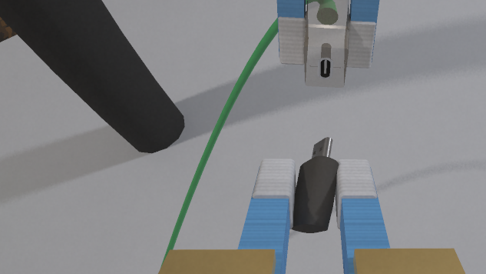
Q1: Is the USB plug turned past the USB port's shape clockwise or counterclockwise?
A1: clockwise
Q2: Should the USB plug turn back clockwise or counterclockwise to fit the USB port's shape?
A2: counterclockwise
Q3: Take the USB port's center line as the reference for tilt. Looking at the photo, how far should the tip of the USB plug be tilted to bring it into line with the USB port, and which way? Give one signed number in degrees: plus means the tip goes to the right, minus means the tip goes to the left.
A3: -7°
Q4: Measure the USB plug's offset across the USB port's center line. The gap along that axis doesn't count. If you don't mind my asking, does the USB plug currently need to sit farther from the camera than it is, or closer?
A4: farther
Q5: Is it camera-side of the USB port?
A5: Yes.
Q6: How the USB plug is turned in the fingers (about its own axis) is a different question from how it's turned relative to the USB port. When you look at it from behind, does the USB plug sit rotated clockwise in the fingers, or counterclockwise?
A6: clockwise
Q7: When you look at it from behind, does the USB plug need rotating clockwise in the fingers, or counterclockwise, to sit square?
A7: counterclockwise
